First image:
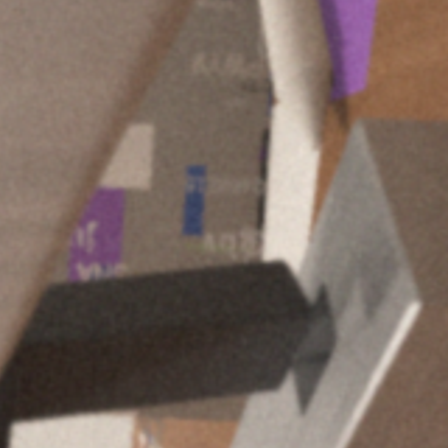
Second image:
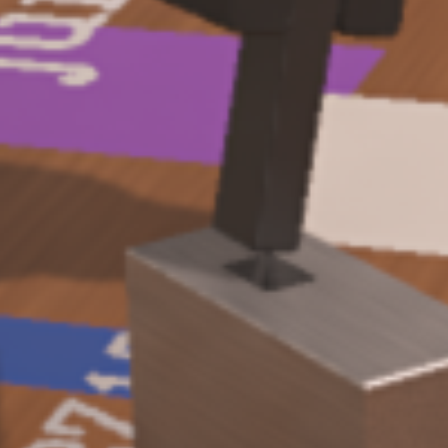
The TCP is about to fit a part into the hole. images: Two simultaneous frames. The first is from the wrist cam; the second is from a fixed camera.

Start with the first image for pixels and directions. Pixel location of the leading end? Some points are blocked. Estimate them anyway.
(287, 325)

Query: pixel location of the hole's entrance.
(312, 350)

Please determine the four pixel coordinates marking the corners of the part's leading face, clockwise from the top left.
(290, 265), (316, 313), (284, 382), (261, 335)

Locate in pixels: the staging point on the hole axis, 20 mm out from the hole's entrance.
(96, 341)

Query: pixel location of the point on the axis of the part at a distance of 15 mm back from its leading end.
(127, 344)

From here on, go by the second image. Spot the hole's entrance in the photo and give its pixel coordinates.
(269, 272)

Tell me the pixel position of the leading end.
(254, 241)

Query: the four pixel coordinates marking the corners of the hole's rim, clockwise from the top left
(219, 266), (270, 252), (320, 279), (268, 293)

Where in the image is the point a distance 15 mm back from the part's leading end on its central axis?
(272, 127)

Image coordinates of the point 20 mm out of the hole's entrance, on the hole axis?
(264, 123)

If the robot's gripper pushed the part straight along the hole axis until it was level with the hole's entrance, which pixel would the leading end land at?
(255, 264)

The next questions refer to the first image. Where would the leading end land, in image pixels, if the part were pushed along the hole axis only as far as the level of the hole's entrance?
(322, 327)

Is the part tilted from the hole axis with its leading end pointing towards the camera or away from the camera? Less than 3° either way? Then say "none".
Away

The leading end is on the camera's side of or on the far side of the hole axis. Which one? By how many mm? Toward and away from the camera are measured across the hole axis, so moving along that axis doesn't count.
2.1 mm to the camera's side

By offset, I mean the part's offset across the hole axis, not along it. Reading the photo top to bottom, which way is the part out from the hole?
Toward the top

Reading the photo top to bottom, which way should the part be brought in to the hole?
Toward the bottom

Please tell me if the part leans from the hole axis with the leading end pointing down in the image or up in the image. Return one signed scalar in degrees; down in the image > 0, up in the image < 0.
-9

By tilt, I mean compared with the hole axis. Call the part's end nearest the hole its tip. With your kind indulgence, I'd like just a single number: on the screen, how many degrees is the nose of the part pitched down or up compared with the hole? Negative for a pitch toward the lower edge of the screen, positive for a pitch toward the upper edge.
+9°

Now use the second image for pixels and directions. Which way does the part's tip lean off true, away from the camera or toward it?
Toward

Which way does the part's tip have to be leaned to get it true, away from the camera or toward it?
Away
